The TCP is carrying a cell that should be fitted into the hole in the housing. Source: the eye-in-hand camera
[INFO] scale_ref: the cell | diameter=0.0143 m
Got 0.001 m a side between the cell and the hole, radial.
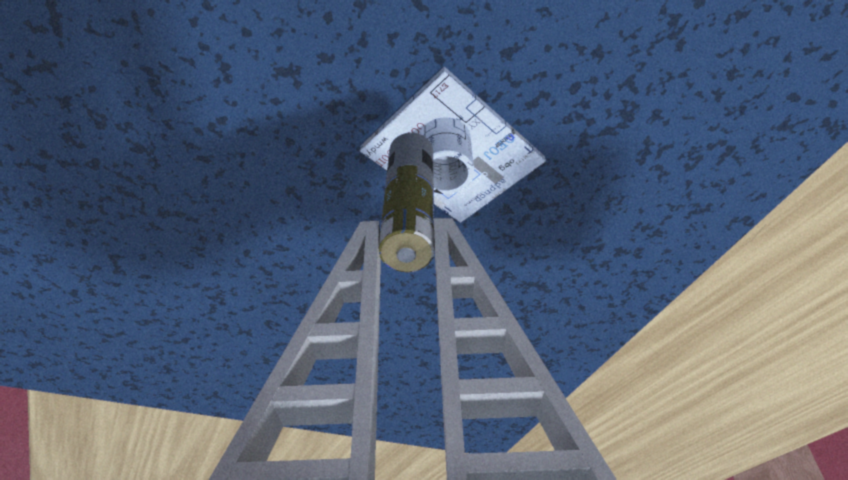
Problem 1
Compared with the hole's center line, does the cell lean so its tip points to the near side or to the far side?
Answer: Far side
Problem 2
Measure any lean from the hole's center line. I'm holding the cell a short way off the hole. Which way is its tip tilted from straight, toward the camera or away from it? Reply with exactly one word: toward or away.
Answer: away
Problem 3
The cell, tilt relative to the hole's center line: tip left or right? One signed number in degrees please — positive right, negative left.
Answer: 1
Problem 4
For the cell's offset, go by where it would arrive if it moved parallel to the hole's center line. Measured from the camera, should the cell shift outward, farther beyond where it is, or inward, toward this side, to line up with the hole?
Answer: Outward
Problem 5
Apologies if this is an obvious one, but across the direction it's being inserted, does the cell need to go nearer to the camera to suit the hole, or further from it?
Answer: further
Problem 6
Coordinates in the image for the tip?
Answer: (411, 151)
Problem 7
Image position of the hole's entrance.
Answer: (446, 173)
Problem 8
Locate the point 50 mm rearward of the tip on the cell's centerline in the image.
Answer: (406, 252)
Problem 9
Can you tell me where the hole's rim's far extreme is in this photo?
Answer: (446, 190)
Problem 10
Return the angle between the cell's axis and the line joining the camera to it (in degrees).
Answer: 31°
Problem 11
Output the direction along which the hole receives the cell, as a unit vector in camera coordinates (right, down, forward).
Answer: [0.00, -0.73, 0.69]
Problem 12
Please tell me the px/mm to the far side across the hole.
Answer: 2.1
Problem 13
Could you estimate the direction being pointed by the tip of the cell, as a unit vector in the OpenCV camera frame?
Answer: [0.01, -0.64, 0.76]
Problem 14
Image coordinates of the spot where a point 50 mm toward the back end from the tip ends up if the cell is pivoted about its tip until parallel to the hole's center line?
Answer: (409, 268)
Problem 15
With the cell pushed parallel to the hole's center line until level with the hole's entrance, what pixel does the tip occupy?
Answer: (411, 124)
